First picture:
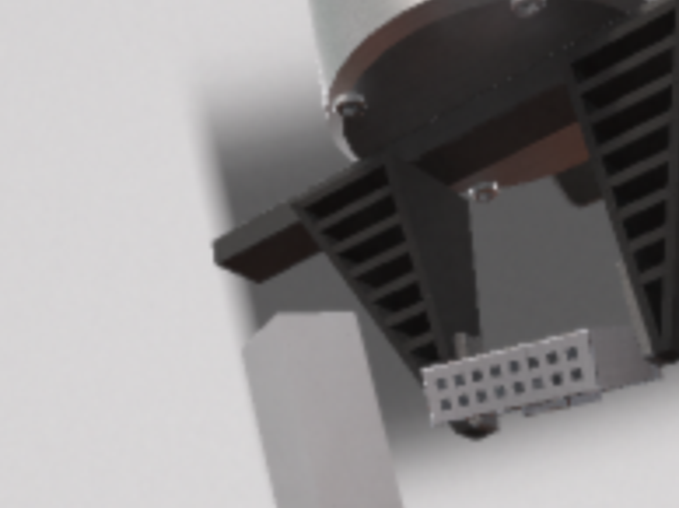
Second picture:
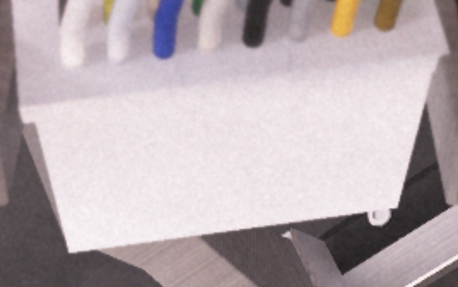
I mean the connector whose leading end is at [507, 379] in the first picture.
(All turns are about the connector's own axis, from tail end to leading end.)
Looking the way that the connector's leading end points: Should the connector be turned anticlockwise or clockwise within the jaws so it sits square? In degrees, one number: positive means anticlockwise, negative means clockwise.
-9
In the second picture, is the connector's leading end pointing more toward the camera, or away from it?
Away
